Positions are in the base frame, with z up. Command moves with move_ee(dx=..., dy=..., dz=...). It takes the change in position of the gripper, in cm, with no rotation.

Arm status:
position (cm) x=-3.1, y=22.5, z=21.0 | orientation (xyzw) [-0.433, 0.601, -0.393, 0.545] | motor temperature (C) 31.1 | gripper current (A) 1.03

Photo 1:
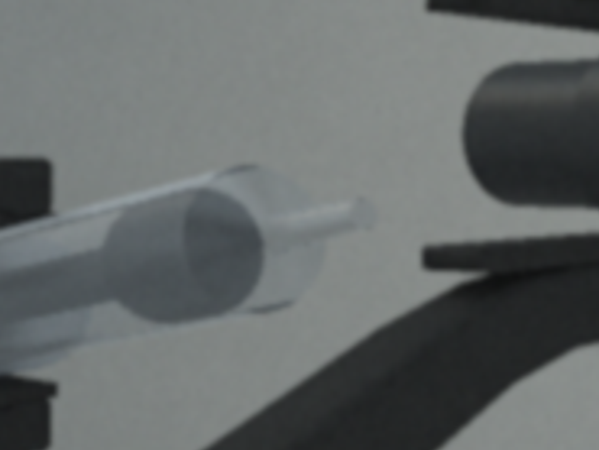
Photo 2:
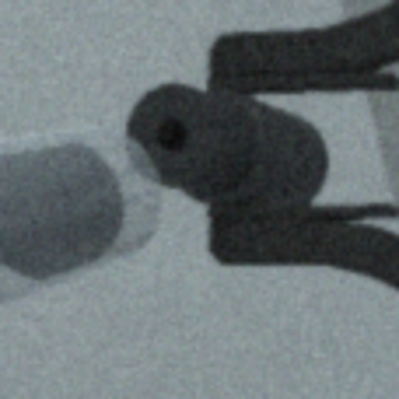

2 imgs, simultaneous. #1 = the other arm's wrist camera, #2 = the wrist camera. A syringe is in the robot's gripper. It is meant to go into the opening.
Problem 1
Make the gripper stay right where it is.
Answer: move_ee(dx=0.0, dy=0.0, dz=0.0)
